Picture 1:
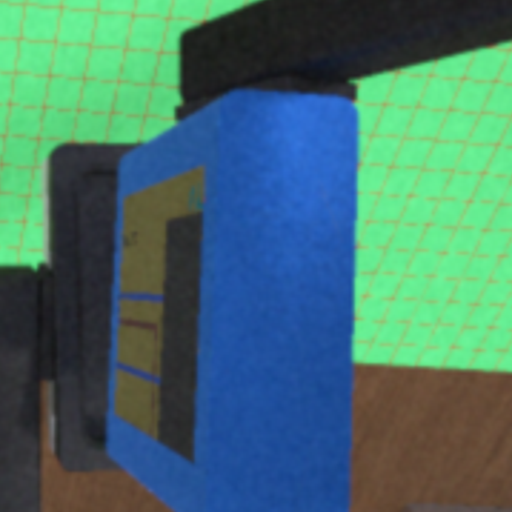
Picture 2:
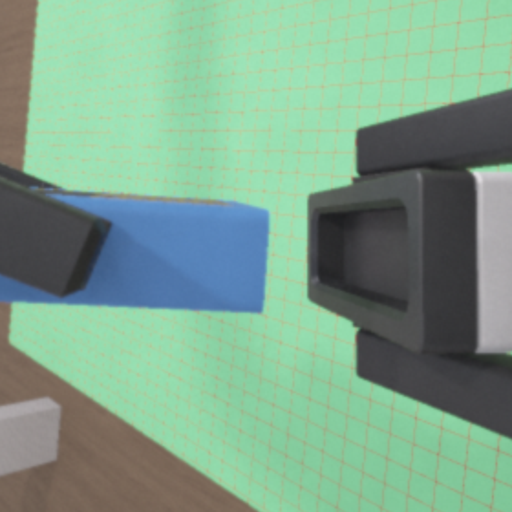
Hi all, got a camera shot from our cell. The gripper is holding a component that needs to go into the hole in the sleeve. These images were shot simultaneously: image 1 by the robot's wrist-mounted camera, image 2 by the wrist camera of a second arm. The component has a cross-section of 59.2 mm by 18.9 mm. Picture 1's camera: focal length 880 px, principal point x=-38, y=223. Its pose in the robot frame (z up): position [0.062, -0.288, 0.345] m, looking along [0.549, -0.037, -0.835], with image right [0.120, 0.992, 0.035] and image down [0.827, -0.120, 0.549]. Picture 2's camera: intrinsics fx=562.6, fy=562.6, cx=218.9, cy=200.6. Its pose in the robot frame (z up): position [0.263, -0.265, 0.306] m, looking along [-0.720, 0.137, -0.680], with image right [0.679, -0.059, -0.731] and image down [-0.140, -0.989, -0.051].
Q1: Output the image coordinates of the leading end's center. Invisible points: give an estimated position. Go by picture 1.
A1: x=161, y=306
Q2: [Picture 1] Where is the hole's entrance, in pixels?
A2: x=127, y=304
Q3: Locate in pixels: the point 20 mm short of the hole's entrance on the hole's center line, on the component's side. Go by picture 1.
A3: x=148, y=308
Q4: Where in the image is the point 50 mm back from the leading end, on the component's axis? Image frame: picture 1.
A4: x=267, y=316
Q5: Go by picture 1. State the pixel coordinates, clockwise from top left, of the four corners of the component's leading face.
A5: x=119, y=151, x=215, y=157, x=203, y=465, x=105, y=461
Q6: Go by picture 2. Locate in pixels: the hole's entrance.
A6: x=348, y=252
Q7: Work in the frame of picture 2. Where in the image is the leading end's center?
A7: x=243, y=245
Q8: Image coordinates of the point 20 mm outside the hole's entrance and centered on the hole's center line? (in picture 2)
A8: x=263, y=252
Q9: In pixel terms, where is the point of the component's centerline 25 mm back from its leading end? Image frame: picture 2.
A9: x=133, y=238
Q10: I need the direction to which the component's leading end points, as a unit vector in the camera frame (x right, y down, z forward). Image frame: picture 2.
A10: [0.99, 0.06, 0.10]
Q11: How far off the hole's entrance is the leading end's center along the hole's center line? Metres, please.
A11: 0.0244 m
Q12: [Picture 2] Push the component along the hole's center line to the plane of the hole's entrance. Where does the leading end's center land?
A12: x=347, y=245
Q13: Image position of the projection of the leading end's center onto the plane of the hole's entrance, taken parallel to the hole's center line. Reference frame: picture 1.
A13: x=134, y=302
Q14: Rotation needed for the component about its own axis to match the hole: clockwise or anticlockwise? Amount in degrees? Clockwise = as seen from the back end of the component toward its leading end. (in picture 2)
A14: anticlockwise, 4.5 degrees
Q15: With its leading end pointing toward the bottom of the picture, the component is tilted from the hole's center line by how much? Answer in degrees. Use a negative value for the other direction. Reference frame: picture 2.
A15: +2.8
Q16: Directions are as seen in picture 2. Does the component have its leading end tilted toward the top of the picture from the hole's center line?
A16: no
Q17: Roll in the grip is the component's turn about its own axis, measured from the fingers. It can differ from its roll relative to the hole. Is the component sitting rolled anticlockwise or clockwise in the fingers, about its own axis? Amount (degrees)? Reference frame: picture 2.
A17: clockwise, 2.6 degrees
